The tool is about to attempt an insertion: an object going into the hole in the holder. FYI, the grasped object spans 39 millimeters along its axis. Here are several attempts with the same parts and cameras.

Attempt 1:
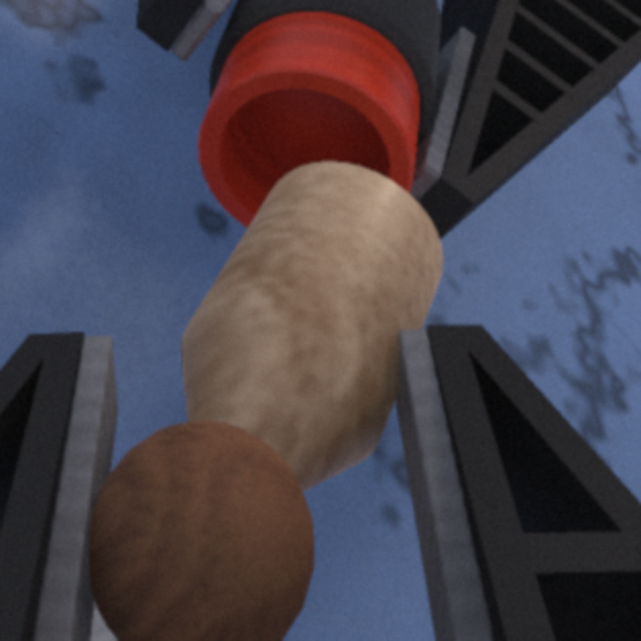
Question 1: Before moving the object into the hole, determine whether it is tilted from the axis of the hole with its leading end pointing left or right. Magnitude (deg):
right, 12°
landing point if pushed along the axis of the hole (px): [363, 171]

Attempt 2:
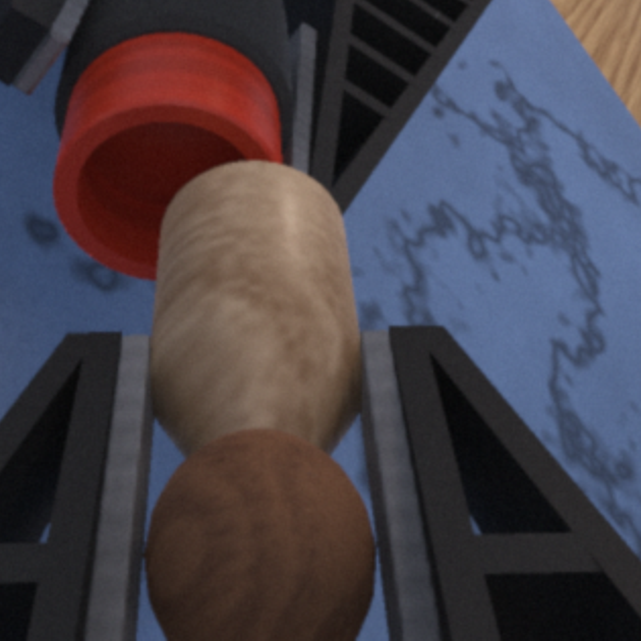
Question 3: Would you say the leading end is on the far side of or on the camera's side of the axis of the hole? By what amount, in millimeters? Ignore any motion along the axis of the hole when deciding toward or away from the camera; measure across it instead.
far side, 1.4 mm
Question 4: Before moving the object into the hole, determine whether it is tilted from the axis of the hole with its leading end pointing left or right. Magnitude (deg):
0°
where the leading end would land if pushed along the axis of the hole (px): [252, 210]

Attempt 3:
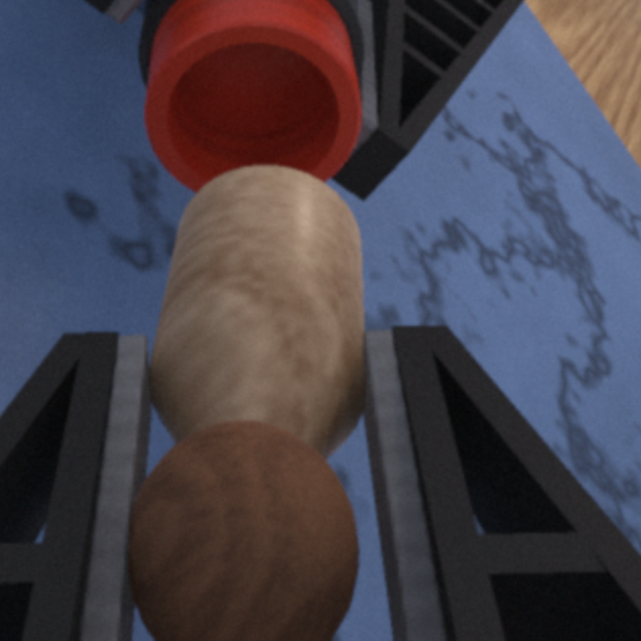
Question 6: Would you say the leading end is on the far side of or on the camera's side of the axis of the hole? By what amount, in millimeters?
far side, 5.6 mm
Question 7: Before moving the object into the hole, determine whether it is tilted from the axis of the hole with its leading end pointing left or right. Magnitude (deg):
right, 5°
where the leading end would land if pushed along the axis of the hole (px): [265, 167]

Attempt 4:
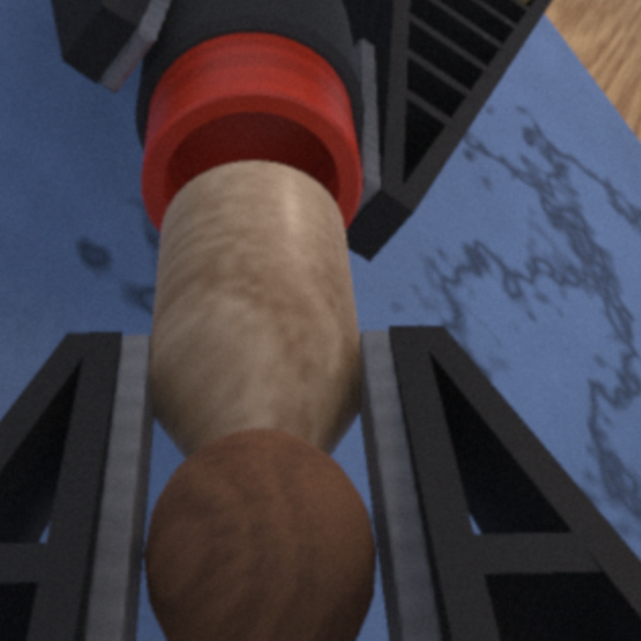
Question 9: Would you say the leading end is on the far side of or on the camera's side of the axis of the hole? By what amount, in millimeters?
0.0 mm
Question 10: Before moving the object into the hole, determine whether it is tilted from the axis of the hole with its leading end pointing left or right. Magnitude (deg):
0°
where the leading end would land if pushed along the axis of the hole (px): [251, 187]

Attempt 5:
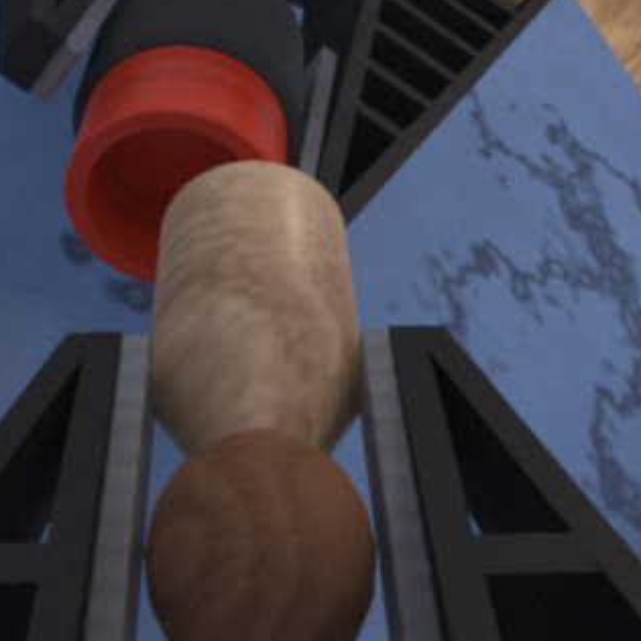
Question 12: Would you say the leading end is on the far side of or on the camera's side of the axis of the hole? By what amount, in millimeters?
camera's side, 2.4 mm
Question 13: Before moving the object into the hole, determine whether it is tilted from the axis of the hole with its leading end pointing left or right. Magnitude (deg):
left, 4°
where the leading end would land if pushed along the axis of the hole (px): [256, 193]

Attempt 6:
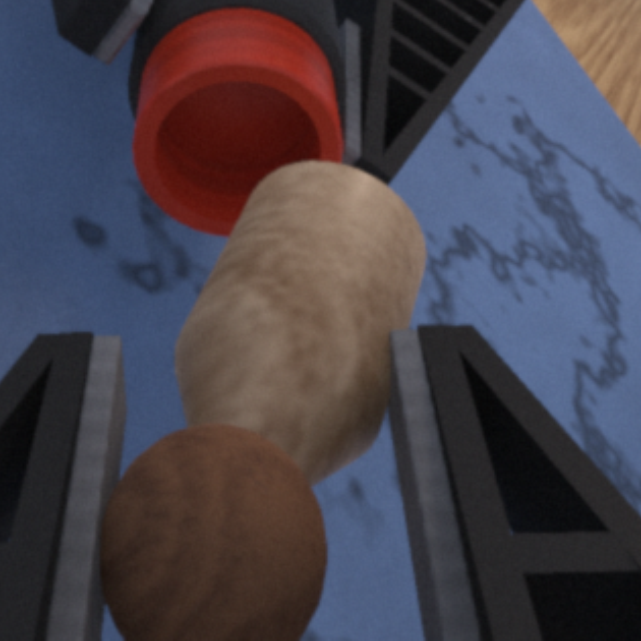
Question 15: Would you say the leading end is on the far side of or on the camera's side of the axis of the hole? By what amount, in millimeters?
camera's side, 0.3 mm
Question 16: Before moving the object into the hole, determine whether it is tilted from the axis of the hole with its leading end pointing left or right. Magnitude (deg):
right, 19°
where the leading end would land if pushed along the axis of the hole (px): [323, 146]

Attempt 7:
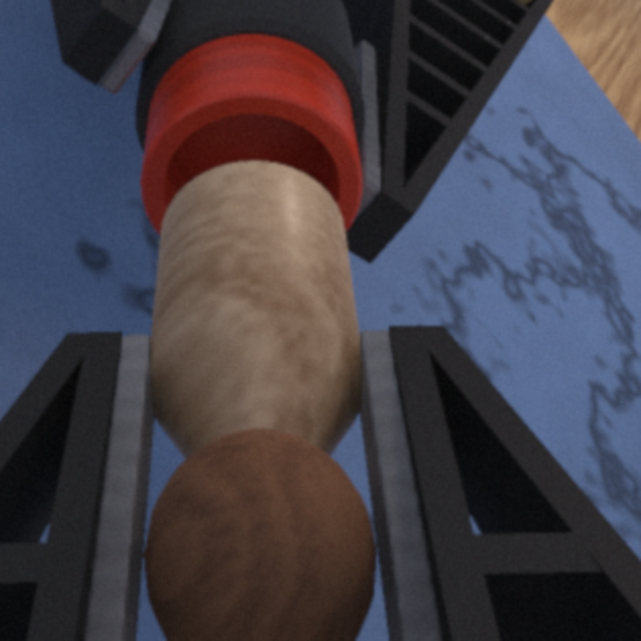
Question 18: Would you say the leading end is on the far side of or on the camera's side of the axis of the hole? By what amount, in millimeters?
0.0 mm
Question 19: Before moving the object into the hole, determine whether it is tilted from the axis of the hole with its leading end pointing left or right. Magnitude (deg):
0°
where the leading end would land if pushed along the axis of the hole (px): [251, 189]

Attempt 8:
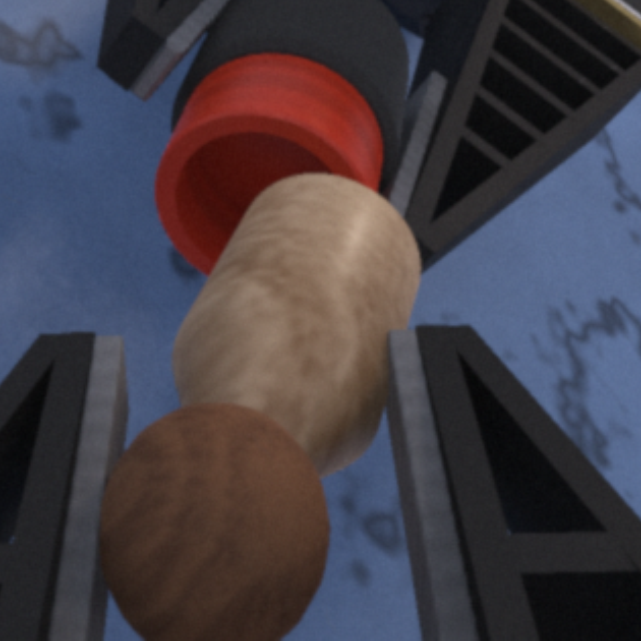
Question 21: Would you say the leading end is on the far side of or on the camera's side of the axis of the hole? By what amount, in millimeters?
camera's side, 1.7 mm
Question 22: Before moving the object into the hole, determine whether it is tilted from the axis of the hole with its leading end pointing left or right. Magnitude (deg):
right, 7°
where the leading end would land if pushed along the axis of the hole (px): [337, 215]
